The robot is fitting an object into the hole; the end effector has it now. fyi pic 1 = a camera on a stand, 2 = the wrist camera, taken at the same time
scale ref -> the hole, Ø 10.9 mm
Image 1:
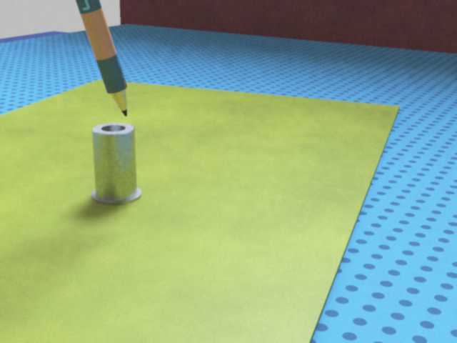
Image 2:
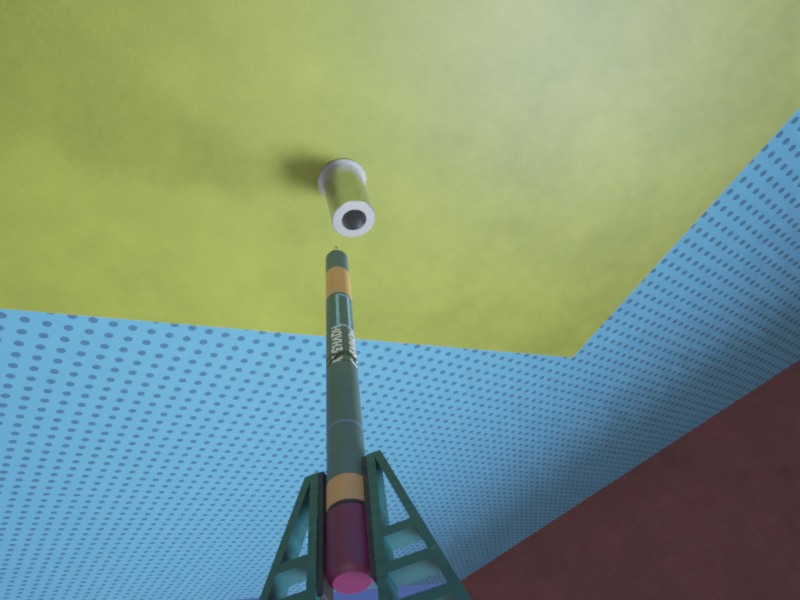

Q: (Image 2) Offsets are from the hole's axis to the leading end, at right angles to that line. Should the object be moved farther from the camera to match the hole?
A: No
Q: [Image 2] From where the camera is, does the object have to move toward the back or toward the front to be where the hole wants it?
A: front
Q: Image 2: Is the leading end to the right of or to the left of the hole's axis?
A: Left
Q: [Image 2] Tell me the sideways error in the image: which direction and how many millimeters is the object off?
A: Left, 10 mm
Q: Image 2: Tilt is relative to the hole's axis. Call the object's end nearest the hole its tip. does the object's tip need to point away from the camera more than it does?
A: no
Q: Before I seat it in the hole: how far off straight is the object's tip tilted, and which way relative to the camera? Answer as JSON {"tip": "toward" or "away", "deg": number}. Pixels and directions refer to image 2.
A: {"tip": "away", "deg": 16}
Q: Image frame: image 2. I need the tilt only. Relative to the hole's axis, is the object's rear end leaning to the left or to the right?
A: Left
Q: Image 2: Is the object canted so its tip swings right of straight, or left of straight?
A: Right
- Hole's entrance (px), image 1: [113, 128]
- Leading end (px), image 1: [126, 116]
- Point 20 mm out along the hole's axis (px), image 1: [111, 83]
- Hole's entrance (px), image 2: [354, 220]
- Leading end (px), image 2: [336, 247]
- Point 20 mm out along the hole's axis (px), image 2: [362, 249]
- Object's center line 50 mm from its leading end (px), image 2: [339, 308]
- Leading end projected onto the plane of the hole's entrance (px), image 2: [333, 235]
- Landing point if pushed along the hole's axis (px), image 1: [126, 134]
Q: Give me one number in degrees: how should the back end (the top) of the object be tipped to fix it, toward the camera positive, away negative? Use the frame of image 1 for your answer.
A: -5°
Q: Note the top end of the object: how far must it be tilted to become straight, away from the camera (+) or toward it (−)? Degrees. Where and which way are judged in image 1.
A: 5°
